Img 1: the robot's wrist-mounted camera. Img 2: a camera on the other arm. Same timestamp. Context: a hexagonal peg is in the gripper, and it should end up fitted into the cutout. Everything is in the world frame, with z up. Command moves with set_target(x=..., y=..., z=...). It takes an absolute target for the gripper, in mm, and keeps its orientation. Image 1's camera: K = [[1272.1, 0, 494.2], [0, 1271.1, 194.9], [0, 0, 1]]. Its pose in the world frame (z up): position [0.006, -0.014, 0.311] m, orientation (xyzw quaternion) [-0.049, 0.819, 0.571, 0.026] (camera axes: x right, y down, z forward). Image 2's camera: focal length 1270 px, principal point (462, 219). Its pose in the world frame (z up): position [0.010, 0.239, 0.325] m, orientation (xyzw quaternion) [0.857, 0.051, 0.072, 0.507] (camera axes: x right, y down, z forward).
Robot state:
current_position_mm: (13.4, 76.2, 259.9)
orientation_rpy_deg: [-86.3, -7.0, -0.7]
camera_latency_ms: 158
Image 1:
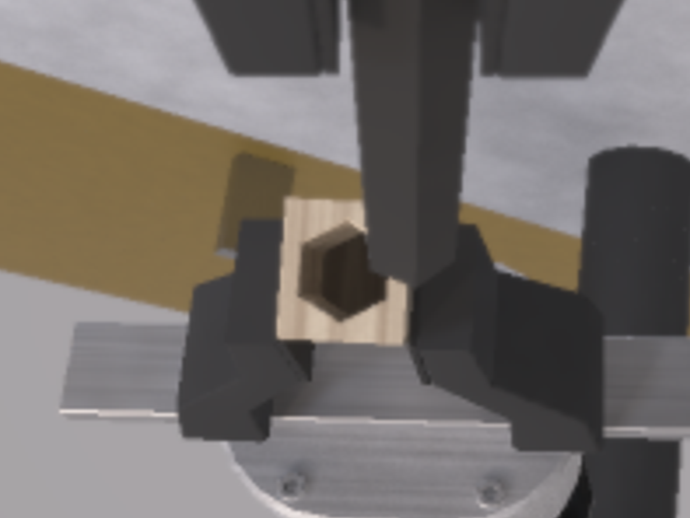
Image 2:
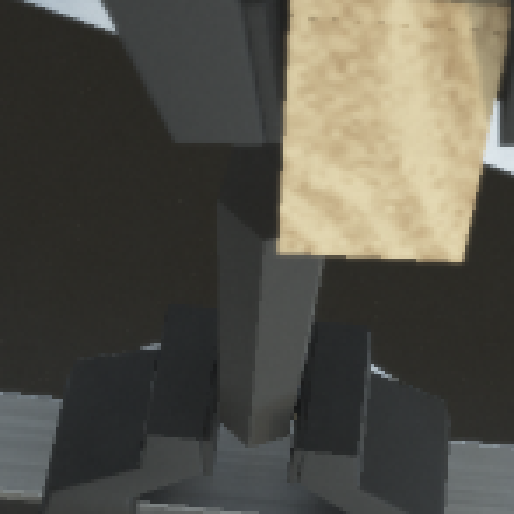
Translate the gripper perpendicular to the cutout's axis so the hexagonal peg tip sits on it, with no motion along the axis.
set_target(x=21.3, y=77.3, z=264.0)

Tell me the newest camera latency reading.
158 ms
